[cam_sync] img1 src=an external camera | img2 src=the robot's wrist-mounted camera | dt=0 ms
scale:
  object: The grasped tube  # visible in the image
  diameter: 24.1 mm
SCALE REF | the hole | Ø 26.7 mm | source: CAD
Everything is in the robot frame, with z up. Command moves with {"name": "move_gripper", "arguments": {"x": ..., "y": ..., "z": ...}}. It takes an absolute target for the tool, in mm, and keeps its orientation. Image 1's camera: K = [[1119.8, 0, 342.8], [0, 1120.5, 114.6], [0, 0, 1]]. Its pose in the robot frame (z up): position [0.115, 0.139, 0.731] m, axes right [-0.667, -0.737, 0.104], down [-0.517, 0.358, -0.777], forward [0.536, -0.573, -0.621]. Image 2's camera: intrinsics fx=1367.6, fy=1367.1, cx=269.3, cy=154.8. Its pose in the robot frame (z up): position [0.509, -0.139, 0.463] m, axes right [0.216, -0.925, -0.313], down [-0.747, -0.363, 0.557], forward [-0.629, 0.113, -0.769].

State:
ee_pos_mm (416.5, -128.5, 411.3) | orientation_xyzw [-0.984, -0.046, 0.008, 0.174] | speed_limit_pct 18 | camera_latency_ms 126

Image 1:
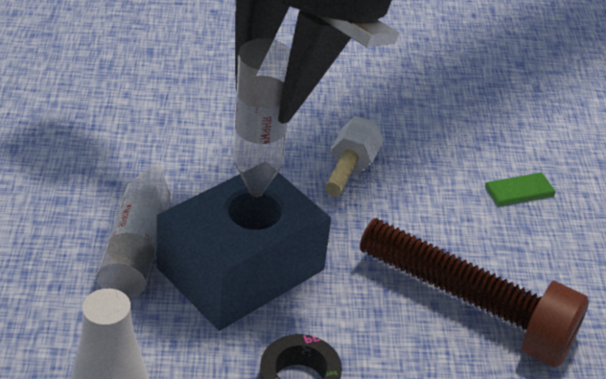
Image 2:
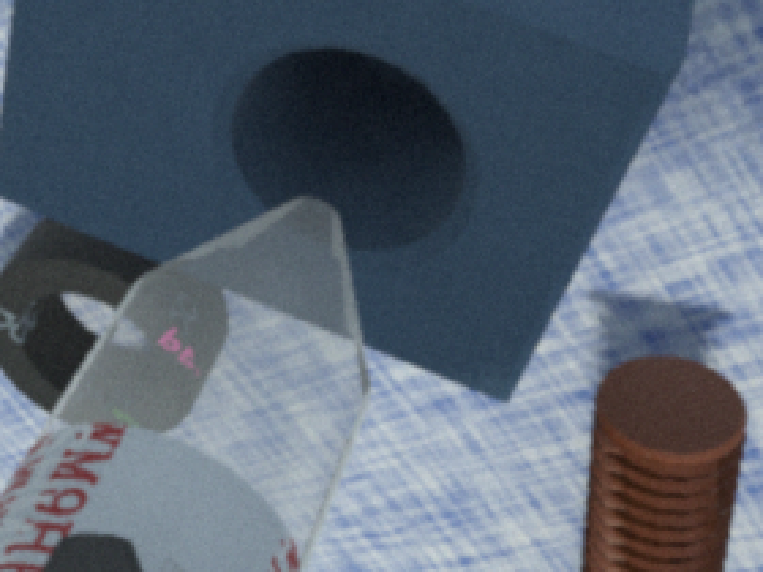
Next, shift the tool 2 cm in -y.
{"name": "move_gripper", "arguments": {"x": 416.5, "y": -148.5, "z": 411.3}}
